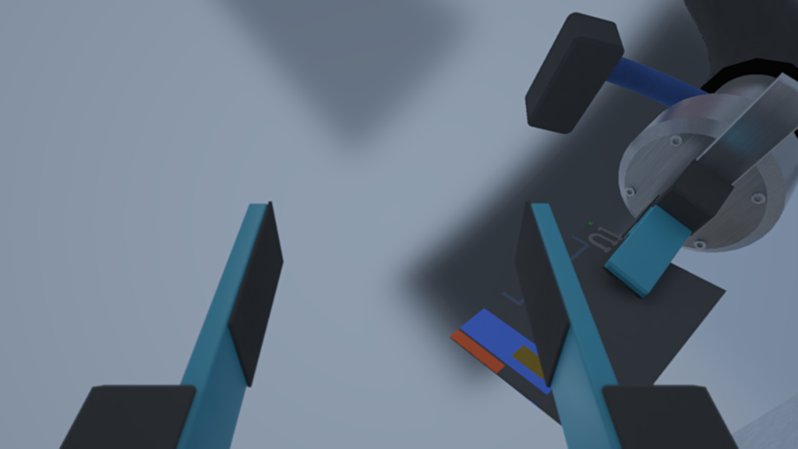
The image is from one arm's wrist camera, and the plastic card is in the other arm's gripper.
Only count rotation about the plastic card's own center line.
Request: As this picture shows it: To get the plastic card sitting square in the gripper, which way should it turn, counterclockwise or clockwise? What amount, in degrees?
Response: Clockwise, 20°
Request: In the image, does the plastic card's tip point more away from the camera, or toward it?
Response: Toward
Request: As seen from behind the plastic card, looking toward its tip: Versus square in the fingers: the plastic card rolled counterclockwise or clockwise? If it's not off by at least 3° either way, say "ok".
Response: Clockwise
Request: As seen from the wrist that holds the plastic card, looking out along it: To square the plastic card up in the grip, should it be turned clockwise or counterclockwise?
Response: Counterclockwise
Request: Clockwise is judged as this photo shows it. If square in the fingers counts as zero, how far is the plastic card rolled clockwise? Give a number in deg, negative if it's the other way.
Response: -20
